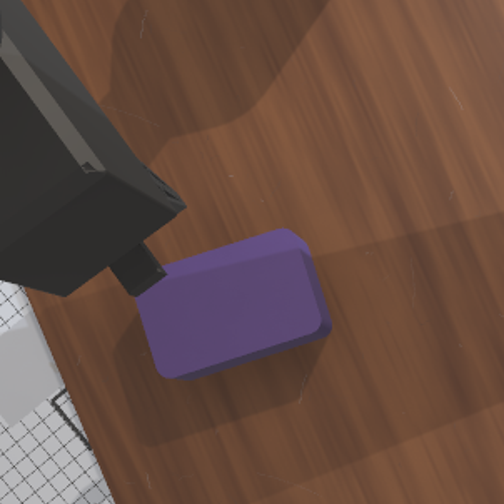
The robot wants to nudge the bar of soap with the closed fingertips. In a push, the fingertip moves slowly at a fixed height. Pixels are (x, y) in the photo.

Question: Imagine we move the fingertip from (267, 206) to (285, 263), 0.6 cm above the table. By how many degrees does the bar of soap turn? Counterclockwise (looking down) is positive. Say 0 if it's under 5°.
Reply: -19
